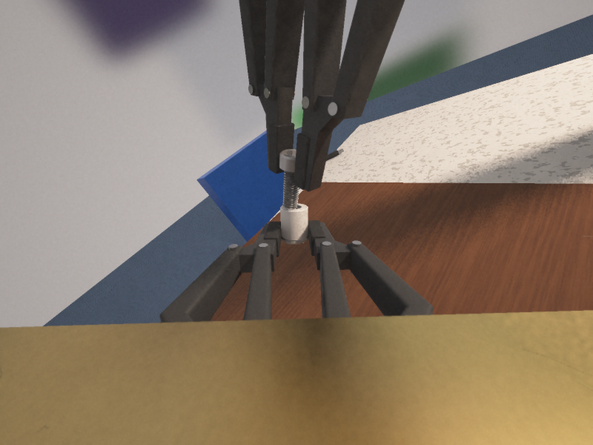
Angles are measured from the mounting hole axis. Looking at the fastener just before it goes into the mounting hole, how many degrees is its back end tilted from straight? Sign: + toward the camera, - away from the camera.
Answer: +17.4°
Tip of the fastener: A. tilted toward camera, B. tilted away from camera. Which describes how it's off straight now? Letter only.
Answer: B
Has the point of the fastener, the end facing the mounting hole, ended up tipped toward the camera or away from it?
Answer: Away from it
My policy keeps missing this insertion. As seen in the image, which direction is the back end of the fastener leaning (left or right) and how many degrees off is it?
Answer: Right, 4.8 degrees
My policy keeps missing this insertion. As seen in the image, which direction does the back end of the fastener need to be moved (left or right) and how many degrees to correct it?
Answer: Left, 4.8 degrees
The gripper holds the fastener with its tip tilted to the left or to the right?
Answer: The tip is tilted to the left.
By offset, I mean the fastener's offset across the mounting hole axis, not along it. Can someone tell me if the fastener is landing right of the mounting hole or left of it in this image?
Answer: It's landing left of it.
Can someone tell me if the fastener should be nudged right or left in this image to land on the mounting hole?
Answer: It should be nudged right.
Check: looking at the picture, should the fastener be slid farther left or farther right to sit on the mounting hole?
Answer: Farther right
